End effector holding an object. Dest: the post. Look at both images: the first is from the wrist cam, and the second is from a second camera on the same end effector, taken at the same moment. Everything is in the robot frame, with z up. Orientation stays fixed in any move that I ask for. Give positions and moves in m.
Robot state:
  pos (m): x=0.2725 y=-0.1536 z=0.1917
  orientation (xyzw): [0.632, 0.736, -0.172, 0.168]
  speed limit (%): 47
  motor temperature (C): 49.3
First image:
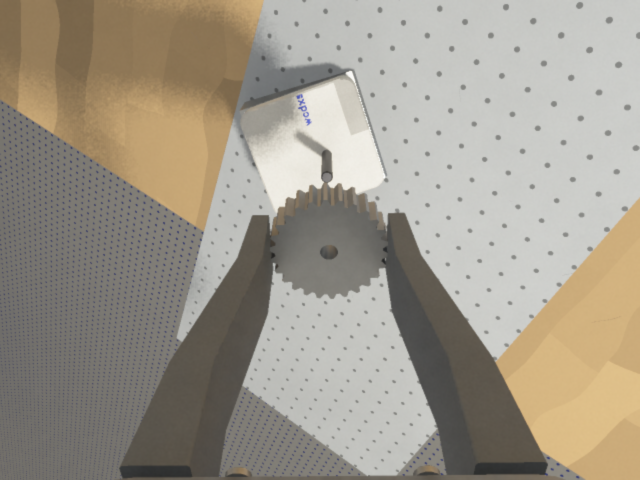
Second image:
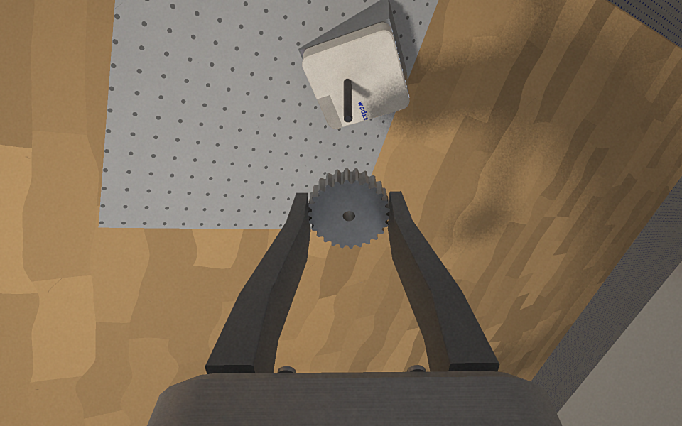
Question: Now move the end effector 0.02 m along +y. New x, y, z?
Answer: x=0.2725 y=-0.1336 z=0.1917
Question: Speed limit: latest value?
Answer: 47%
